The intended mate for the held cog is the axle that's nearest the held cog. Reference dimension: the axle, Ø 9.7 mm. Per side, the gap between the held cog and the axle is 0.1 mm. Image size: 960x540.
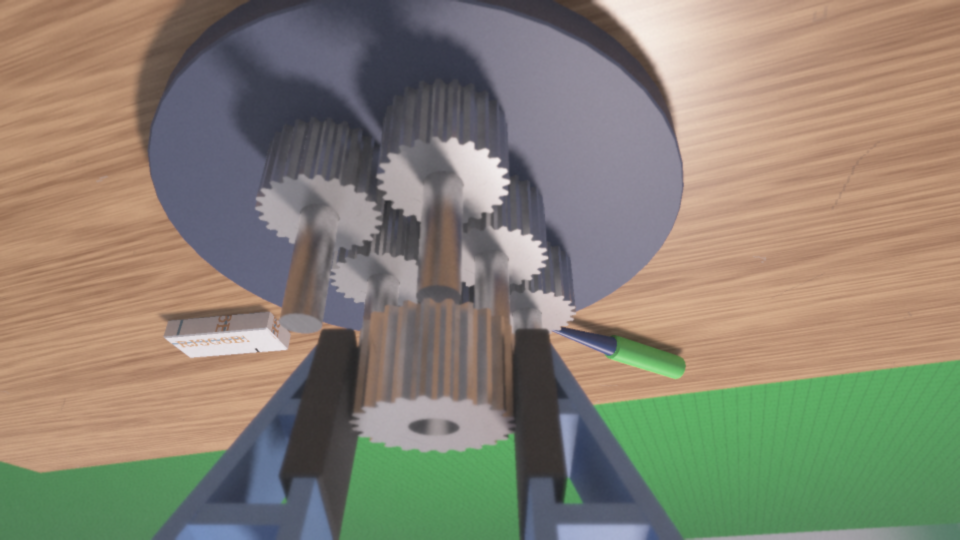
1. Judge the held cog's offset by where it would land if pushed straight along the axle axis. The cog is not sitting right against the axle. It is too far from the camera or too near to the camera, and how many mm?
Too far from the camera, by 1.5 mm.
